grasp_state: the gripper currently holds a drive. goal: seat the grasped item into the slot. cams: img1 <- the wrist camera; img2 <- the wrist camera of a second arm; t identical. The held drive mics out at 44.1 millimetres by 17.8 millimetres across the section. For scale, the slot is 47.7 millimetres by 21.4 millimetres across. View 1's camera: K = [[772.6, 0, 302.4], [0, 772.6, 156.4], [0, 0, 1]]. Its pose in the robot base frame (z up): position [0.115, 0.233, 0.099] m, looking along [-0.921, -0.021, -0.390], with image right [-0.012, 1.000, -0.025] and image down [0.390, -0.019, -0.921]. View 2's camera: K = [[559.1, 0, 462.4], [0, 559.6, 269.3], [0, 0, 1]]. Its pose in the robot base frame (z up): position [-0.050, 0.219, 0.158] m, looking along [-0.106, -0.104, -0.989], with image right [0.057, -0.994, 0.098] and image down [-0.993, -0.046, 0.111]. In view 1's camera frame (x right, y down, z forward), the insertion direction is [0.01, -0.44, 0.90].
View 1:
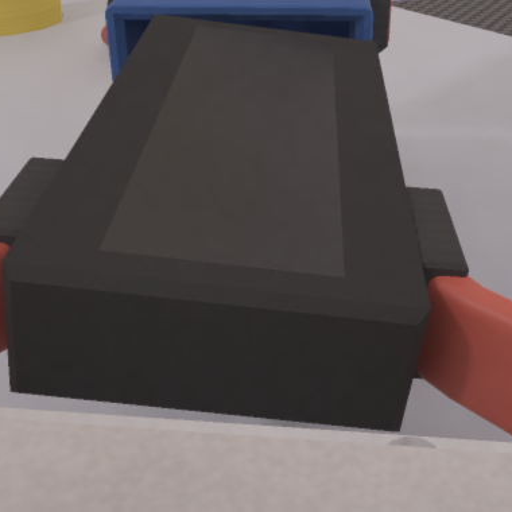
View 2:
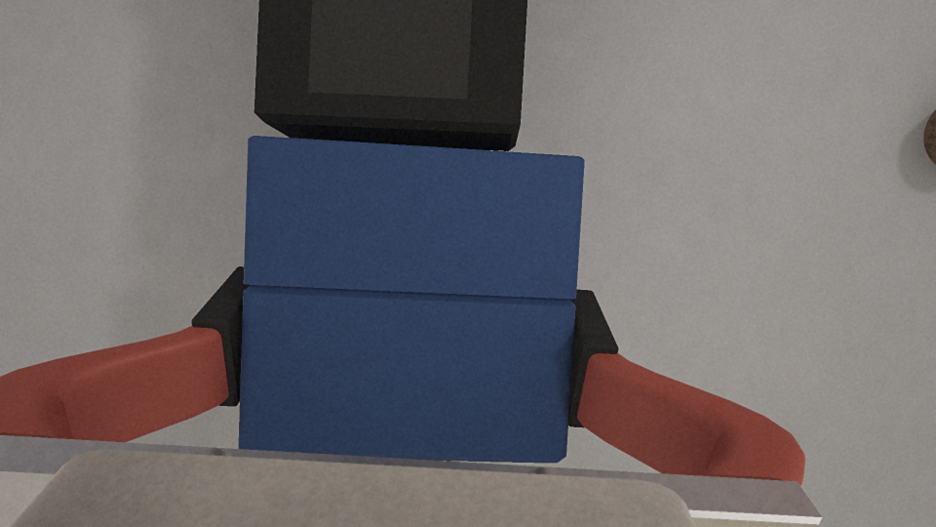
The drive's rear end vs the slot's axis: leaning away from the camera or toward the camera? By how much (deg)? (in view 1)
Away, 1 degree
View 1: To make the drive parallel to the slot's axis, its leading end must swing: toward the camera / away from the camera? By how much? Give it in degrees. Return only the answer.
Away, 1 degree
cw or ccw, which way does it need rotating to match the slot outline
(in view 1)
ccw
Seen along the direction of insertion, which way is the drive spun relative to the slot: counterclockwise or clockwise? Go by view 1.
It's spun clockwise.
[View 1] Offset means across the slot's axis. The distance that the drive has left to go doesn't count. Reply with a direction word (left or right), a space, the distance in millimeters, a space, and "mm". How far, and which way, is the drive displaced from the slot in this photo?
right 4.2 mm
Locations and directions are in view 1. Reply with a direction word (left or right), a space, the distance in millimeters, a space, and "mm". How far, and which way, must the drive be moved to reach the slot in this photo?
left 4.2 mm
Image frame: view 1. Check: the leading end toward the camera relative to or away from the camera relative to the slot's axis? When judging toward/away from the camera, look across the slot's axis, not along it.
Toward
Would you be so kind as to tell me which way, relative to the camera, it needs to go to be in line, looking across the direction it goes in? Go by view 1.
Away from the camera
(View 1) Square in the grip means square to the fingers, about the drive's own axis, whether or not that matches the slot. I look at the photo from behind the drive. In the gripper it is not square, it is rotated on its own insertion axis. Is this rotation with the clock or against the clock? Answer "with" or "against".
with
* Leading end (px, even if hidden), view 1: [262, 67]
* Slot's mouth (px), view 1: [240, 72]
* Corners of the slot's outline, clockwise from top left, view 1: [122, 21], [355, 23], [352, 120], [132, 118]
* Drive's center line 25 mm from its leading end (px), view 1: [253, 118]
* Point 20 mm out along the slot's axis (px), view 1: [231, 108]
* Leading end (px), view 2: [394, 137]
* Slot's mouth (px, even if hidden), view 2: [420, 158]
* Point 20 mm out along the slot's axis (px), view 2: [425, 48]
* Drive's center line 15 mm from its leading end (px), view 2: [398, 53]
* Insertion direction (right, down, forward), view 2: [-0.05, 1.00, 0.05]
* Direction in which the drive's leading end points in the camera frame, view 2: [-0.06, 1.00, 0.03]
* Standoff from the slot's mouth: 3.1 mm
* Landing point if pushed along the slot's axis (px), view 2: [393, 155]
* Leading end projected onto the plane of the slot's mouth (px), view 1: [263, 62]
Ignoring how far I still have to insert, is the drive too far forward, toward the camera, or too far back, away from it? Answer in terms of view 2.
It's too far forward.
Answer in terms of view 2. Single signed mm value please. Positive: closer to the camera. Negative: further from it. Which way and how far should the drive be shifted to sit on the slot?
-2.0
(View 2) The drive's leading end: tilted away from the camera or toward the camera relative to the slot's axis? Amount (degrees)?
Toward, 1 degree
